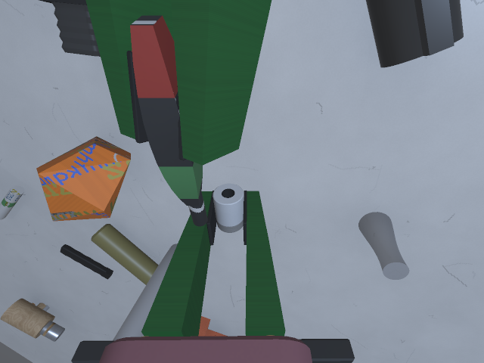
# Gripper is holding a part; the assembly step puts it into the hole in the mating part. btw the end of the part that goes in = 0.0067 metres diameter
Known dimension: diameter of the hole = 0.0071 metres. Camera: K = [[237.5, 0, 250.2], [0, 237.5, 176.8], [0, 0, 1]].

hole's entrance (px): [228, 193]
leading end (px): [200, 220]
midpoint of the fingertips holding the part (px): [179, 144]
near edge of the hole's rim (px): [229, 197]
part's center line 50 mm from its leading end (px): [176, 131]
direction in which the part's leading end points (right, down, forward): [0.00, 0.69, 0.72]
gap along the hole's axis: 2.0 mm
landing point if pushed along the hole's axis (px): [201, 223]
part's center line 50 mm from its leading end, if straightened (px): [179, 122]
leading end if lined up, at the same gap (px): [227, 190]
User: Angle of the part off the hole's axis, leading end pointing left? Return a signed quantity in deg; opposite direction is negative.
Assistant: -1
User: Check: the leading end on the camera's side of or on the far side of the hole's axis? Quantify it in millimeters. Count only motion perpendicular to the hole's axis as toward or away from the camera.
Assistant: camera's side, 17.2 mm
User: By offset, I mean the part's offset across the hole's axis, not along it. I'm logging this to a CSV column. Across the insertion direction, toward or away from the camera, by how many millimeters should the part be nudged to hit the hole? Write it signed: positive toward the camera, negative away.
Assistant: -17.2
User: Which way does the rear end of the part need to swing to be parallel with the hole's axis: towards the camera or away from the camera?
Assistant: away
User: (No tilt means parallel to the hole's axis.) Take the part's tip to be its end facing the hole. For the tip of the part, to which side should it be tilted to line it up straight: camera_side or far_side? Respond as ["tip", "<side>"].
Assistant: ["tip", "camera_side"]
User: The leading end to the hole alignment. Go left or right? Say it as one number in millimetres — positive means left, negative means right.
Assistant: -15.4
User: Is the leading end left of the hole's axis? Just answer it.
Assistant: yes
